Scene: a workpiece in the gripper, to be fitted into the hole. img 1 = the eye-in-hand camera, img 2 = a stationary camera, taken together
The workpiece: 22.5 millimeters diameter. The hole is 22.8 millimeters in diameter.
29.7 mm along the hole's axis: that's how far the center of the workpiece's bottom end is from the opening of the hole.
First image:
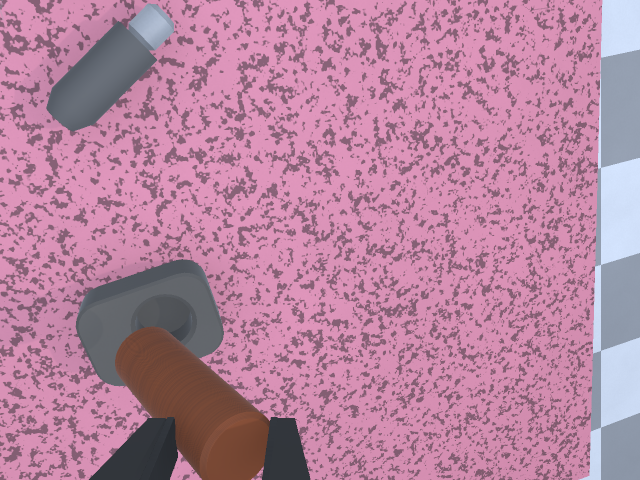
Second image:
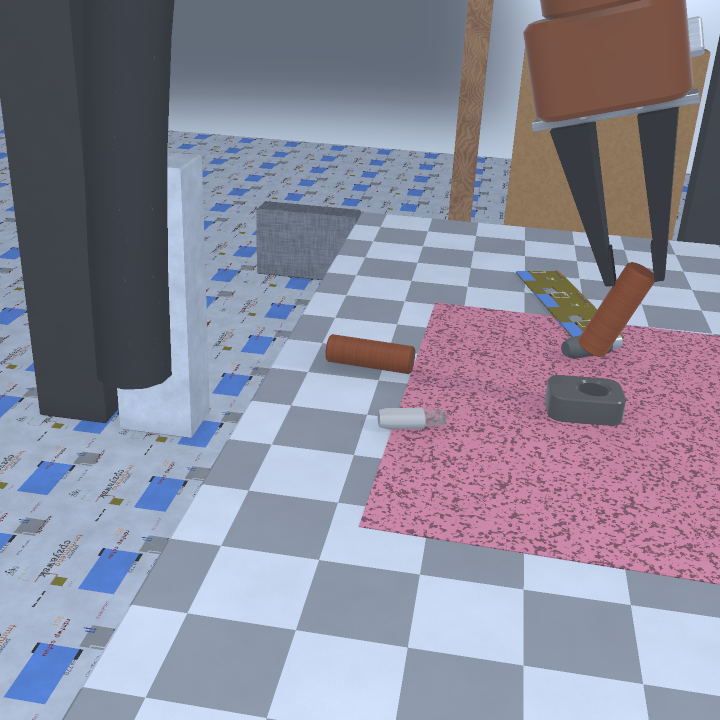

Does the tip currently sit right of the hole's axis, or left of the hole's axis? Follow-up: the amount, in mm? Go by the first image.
Left, 7.0 mm

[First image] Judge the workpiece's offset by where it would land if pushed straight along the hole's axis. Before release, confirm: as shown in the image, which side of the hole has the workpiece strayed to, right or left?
Left

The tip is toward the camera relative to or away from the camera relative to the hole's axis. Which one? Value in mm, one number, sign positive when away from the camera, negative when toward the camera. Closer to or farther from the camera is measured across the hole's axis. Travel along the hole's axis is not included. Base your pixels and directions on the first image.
-1.8

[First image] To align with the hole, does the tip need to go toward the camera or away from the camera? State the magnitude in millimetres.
Away, 1.8 mm

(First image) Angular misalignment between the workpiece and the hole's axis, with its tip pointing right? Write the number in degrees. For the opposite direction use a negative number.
-21

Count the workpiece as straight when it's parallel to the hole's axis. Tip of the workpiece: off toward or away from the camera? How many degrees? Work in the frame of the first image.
Away, 2°

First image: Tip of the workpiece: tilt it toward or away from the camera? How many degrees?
Toward, 2°
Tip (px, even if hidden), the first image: [145, 355]
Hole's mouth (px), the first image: [164, 324]
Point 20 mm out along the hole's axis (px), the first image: [165, 345]
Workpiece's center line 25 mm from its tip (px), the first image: [173, 384]
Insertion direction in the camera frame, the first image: [-0.28, -0.28, 0.92]
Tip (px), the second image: [590, 348]
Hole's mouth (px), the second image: [593, 387]
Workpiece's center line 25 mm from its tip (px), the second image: [609, 320]
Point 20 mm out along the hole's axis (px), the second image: [598, 363]
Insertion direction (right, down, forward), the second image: [-0.05, 0.90, 0.43]
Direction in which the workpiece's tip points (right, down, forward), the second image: [-0.39, 0.77, 0.50]
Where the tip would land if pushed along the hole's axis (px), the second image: [584, 384]
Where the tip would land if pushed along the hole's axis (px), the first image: [146, 320]
